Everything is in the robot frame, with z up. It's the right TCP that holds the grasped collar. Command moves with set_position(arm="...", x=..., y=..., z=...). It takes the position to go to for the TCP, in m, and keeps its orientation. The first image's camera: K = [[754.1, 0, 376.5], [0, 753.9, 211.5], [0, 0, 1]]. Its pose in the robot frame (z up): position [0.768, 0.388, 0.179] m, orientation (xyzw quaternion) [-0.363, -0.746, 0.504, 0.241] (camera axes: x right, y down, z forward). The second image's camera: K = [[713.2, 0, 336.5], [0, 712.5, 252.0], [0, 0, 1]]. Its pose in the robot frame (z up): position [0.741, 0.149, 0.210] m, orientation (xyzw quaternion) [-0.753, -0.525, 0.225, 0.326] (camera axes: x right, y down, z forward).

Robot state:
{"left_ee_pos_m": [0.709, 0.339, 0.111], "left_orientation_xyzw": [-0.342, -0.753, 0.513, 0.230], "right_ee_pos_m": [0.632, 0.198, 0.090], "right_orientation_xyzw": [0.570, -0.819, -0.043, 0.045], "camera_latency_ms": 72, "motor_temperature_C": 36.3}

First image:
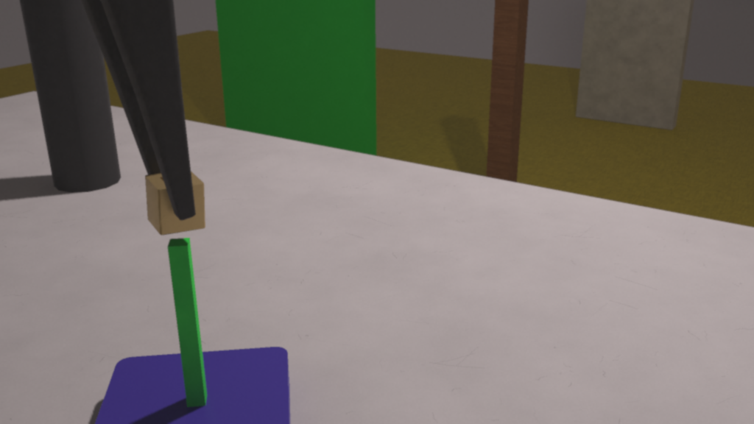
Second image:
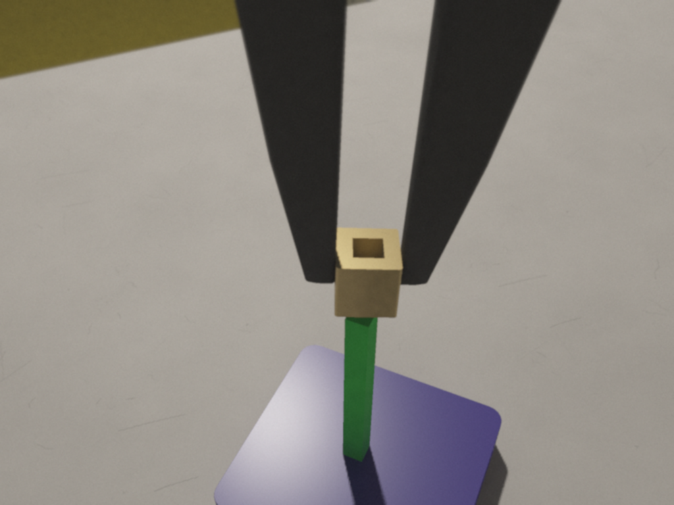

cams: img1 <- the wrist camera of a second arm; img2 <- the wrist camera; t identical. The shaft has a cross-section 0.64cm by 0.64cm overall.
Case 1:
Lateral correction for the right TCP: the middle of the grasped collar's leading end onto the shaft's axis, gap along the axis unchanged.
set_position(arm="right", x=0.632, y=0.198, z=0.090)
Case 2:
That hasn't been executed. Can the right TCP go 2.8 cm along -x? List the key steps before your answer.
Now at [0.632, 0.198, 0.090]
Move by [-0.028, 0.000, 0.000]
x: 0.632 - 0.028 = 0.604
y: 0.198 + 0.000 = 0.198
z: 0.090 + 0.000 = 0.090
Answer: set_position(arm="right", x=0.604, y=0.198, z=0.090)
